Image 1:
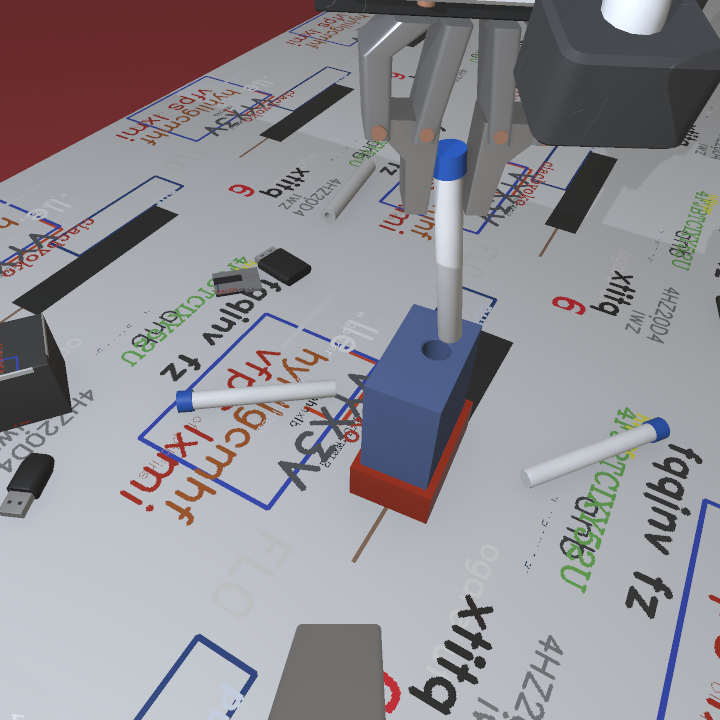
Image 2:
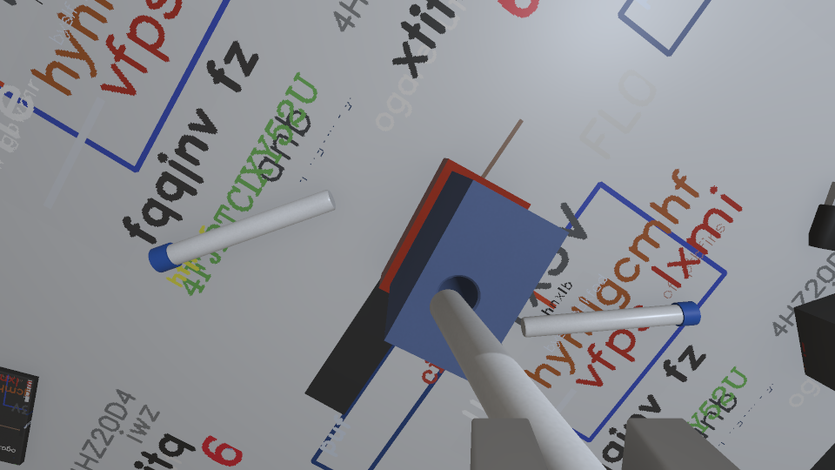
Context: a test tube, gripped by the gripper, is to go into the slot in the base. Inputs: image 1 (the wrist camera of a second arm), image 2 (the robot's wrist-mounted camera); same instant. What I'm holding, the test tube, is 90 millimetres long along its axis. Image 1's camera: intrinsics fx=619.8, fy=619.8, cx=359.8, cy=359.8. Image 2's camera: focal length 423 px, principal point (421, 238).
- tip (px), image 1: (449, 335)
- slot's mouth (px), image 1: (436, 348)
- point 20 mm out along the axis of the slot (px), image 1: (442, 316)
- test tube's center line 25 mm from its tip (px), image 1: (449, 293)
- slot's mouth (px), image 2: (458, 296)
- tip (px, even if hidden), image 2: (446, 305)
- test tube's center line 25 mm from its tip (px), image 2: (469, 339)
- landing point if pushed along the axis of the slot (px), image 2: (443, 295)
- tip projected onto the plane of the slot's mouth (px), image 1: (447, 349)
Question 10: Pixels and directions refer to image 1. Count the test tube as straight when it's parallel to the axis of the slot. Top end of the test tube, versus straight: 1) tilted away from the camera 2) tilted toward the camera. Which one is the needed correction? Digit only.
1
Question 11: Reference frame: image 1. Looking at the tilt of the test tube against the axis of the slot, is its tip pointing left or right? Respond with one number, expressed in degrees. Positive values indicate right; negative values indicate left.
7
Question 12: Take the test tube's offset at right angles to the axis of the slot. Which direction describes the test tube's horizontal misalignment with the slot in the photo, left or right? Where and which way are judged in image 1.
Right
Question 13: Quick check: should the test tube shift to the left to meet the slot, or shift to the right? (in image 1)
It should shift to the left.
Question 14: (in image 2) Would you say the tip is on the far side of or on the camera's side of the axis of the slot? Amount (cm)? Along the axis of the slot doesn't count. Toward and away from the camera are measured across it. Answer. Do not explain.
0.2 cm to the camera's side
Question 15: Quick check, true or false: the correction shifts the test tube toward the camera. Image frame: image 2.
False
